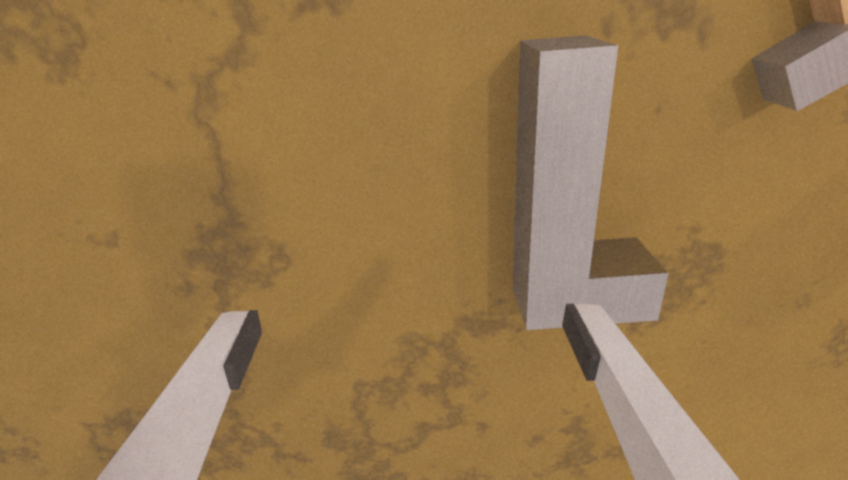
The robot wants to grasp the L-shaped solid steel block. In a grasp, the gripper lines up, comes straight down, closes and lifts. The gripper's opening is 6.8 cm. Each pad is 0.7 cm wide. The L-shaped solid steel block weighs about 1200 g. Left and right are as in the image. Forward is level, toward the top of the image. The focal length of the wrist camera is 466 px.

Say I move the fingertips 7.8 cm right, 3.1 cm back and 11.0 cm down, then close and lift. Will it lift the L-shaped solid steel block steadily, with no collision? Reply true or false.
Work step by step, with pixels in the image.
Open fingertips: (504, 218) and (648, 216)
Their height above the table: 1.8 cm
Way in: clear.
The fingers overlap it by 1.7 cm from their tips.
Width at the pads: 2.7 cm
Once gripped, the pads press on it head-on.
Weight: about 1200 g
Center of mass: (567, 214), 0.6 cm horizontally from the middle of where it's gripped
The pads can hold that.
Answer: true

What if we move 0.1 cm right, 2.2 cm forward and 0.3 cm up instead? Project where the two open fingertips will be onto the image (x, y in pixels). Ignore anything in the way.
(242, 241) and (587, 235)

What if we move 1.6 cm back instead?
(271, 371) and (553, 365)

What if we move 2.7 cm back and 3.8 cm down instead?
(308, 310) and (517, 305)

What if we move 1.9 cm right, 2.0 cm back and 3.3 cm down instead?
(364, 303) and (583, 298)
